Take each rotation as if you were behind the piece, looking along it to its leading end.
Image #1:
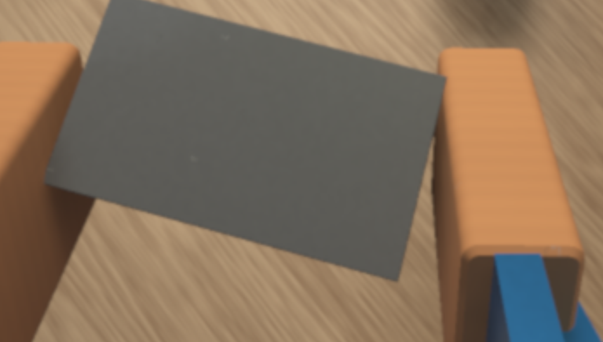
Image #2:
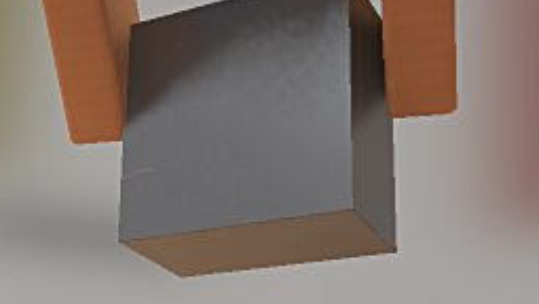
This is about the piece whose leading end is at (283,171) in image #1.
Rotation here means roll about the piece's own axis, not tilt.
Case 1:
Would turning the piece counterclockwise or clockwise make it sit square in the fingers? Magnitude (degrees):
counterclockwise, 14°
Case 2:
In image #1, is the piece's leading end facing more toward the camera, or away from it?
away
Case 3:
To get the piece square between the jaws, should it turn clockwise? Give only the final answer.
no
